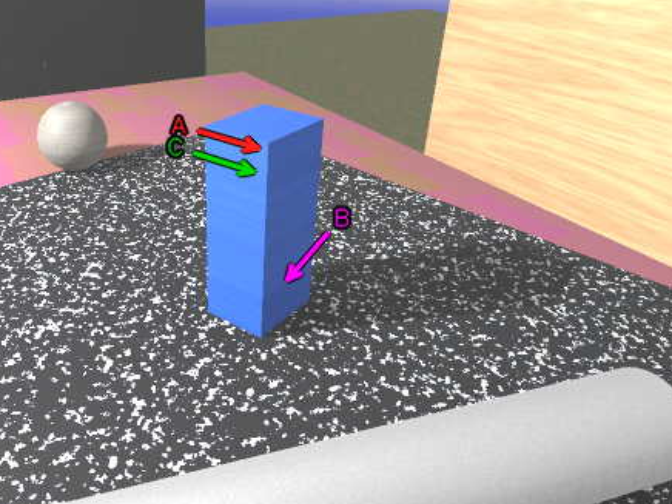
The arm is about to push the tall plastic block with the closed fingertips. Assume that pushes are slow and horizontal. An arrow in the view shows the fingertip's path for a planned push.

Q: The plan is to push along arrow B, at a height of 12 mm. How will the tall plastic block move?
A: It slides, and turns clockwise by about 25° (seen from above).
